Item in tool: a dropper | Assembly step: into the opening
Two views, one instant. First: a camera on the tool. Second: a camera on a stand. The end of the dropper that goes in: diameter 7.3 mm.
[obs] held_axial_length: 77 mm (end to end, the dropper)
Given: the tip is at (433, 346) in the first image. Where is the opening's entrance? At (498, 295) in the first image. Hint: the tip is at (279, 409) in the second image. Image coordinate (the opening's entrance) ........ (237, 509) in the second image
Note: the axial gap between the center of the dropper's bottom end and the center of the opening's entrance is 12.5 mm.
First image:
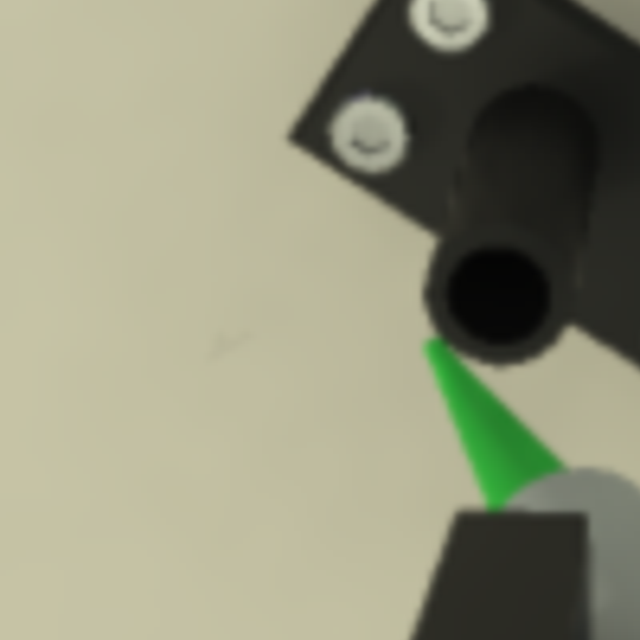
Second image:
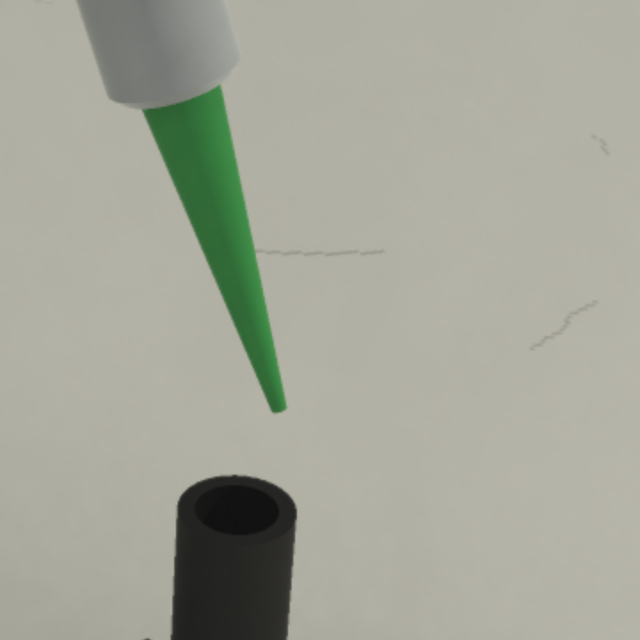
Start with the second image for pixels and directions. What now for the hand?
Swing the dropper's tail end 19° to the right and 8° toward the viewer, pivoting on its tip. Move the dropper 3.2 mm to the left and 1.5 mm away from the viewer. Then guide it straight in.
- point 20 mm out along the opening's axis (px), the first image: (474, 396)
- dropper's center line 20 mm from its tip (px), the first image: (513, 467)
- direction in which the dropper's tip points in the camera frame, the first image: [-0.33, -0.48, 0.81]
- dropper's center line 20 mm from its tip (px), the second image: (216, 209)
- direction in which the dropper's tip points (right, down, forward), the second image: [0.28, 0.86, 0.42]
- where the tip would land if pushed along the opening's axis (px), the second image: (271, 521)
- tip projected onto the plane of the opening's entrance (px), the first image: (451, 285)
